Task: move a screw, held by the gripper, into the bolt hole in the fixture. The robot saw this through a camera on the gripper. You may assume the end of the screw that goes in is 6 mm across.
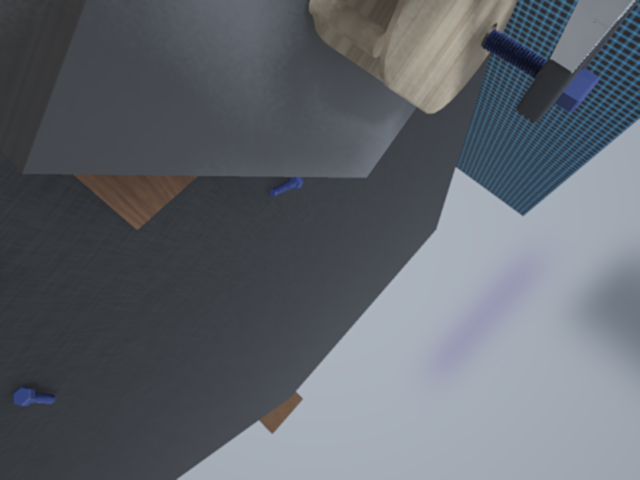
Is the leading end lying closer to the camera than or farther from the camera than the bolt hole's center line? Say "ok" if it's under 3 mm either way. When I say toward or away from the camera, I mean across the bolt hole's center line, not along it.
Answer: ok

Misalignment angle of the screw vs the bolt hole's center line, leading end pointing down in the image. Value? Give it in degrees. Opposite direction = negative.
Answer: 1
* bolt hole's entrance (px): (489, 34)
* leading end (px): (488, 38)
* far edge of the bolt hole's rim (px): (491, 36)
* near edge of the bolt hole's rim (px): (486, 33)
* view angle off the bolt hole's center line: 77 degrees
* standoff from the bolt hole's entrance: 0.2 mm
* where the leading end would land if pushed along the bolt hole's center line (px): (487, 38)
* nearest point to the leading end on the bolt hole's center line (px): (489, 35)
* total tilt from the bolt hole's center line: 2 degrees
